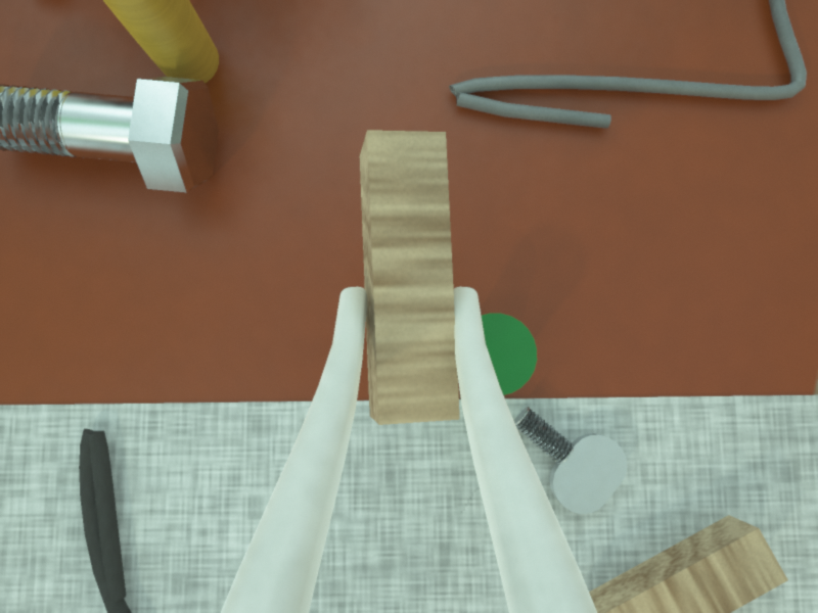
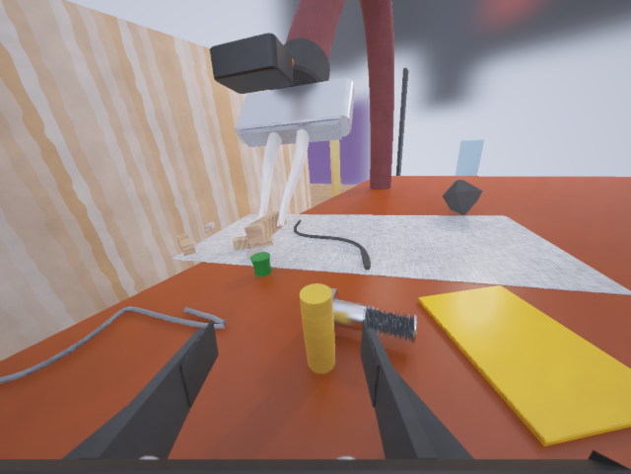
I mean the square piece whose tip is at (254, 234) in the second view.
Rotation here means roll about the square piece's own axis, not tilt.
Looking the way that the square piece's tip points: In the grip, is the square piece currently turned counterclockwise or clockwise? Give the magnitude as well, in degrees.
Clockwise, 10.2 degrees

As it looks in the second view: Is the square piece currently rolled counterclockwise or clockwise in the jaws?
Counterclockwise

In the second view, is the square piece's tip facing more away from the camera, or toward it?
Toward

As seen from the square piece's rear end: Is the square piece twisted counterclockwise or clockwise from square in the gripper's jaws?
Clockwise
